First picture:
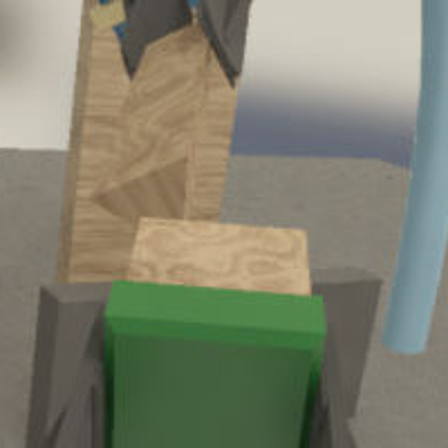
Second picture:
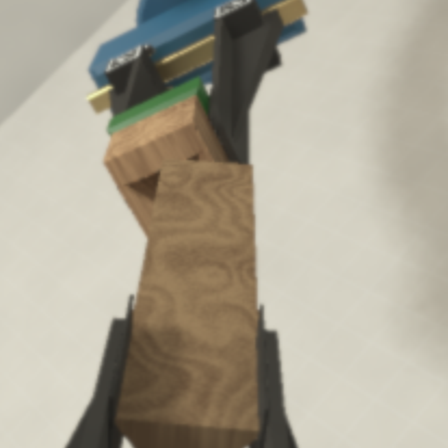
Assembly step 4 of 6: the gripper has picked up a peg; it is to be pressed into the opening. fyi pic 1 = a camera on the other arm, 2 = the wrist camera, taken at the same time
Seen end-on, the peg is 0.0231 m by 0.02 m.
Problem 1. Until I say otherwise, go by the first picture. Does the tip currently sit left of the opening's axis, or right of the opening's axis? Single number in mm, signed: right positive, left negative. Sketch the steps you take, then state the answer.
Tip at (152, 204), opening at (217, 301)
Gap along the axis ≈ 23.9 mm
Pushed straight in, it lands at (138, 263)
Its miss has a component of 82.9 px left
Scale that way ≈ 5.42 px/mm
Offset = 82.9 / 5.42 = 15.3 mm
Answer: -15.3
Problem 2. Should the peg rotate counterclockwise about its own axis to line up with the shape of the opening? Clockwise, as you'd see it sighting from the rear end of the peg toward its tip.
Yes
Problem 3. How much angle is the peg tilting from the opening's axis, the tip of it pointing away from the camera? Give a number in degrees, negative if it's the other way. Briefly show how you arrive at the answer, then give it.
Tip at (152, 204)
50 mm back along its center line: (173, 114)
If it were straight, that would be at (173, 114)
The difference has a component of 0.7 px towards the camera
At about 3.73 px/mm, that's 0.7 / 3.73 = 0.2 mm
Its rear end leans asin(0.2 / 50) = 0° that way
Answer: 0
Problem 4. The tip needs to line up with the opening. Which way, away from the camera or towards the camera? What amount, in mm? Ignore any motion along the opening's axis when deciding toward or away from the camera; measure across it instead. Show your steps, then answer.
The first picture: tip at (152, 204), opening at (217, 301)
The second picture: tip at (206, 185), opening at (173, 190)
Let g be the gap along the axis, d the offset away from the first picture's camera, and s the offset to the right in the first picture
s ≈ -15.3 mm
In the first picture it looks 18.7 mm out along the axis: 0.54 g - 0.84 d - 0.07 s = 18.7
In the second picture it looks -2.5 mm out along the axis: 0.43 g + 0.7 d + 0.58 s = -2.5
Solving: g = 23.9 mm, d = -5.6 mm
Answer: 5.6 mm away
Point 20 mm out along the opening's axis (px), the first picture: (221, 248)
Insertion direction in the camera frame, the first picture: [-0.06, 0.51, -0.86]
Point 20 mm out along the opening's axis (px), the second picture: (168, 221)
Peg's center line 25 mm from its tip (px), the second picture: (202, 229)
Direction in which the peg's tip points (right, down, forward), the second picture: [0.07, -0.49, 0.87]
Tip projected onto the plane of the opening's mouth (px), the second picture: (208, 150)
